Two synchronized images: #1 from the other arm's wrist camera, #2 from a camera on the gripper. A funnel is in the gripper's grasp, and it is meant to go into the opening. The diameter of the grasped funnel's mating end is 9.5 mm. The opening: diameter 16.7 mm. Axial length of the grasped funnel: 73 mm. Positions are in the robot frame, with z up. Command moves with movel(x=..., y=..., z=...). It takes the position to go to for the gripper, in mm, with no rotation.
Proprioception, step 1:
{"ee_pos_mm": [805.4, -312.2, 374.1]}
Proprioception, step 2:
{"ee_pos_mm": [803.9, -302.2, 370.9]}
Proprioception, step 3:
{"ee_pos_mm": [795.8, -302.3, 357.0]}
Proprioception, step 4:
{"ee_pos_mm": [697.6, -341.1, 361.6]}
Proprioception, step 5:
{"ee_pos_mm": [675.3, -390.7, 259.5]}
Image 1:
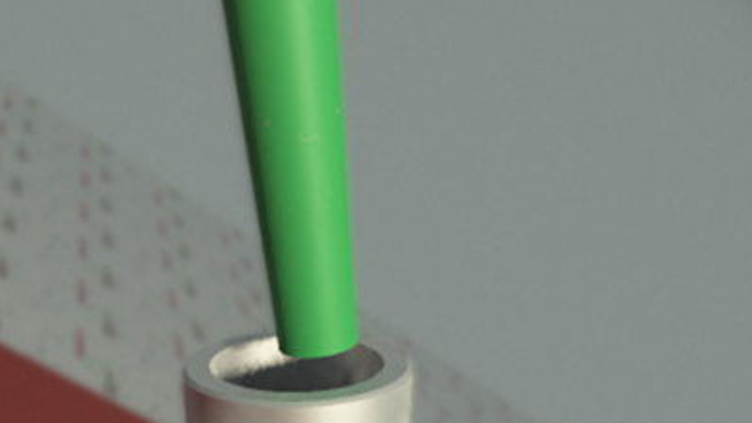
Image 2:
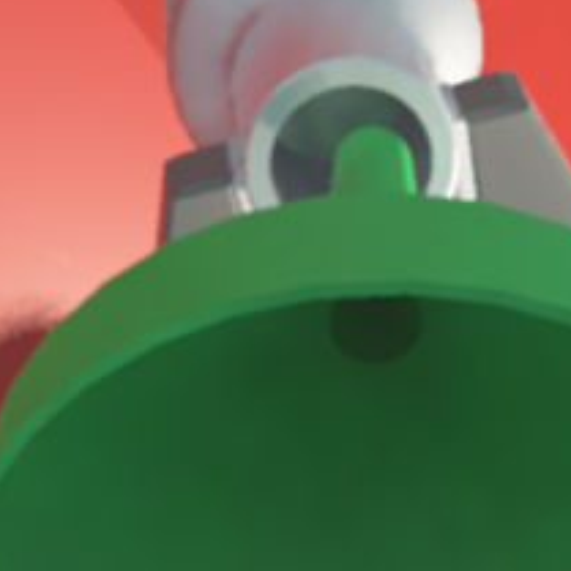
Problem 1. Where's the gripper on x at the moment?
675.3 mm
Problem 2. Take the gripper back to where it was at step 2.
movel(x=803.9, y=-302.2, z=370.9)
